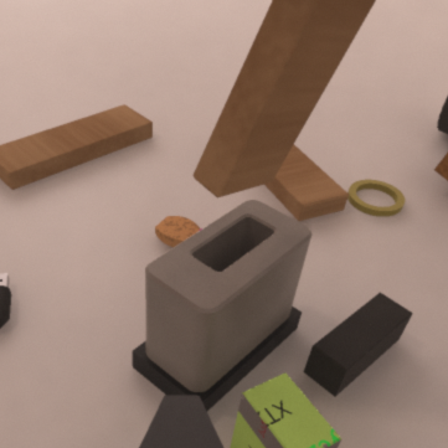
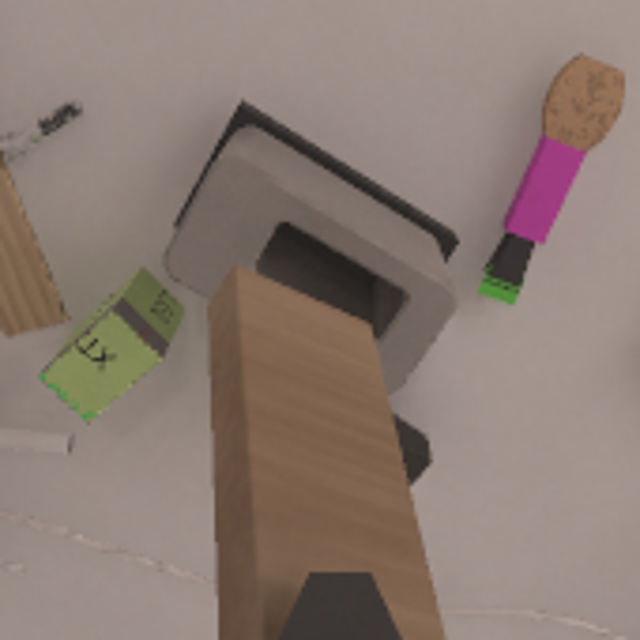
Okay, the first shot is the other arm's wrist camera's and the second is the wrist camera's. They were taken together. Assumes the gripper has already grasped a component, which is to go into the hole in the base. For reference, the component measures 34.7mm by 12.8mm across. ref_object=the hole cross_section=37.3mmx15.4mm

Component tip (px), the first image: (233, 181)
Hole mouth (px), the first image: (234, 240)
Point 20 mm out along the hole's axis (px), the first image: (240, 199)
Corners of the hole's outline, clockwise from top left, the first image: (189, 252), (248, 213), (277, 229), (219, 271)
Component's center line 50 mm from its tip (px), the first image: (306, 38)
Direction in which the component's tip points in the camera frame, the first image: [-0.37, 0.68, 0.63]
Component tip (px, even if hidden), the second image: (290, 313)
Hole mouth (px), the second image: (330, 283)
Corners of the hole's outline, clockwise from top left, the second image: (281, 219), (409, 295), (376, 344), (250, 271)
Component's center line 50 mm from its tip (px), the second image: (314, 480)
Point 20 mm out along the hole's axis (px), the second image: (329, 309)
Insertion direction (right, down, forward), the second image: [0.00, -0.42, 0.91]
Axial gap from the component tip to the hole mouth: 32.7 mm
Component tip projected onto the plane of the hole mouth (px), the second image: (297, 271)
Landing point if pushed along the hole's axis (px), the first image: (223, 252)

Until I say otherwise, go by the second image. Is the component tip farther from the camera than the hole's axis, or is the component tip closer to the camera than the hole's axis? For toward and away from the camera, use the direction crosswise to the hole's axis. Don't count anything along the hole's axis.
Closer

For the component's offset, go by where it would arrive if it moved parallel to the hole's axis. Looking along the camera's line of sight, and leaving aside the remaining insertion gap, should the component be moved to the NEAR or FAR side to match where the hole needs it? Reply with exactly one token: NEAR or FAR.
FAR

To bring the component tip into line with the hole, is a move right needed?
Yes

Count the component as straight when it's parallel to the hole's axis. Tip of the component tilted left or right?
Left

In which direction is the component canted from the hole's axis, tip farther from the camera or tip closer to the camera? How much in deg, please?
Closer, 17.4 degrees

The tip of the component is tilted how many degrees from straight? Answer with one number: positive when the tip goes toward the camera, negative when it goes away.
+17.4°

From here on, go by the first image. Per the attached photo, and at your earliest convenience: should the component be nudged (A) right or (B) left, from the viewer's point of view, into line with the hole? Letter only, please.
A

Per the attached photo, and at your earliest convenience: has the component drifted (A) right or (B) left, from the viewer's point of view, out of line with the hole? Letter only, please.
B
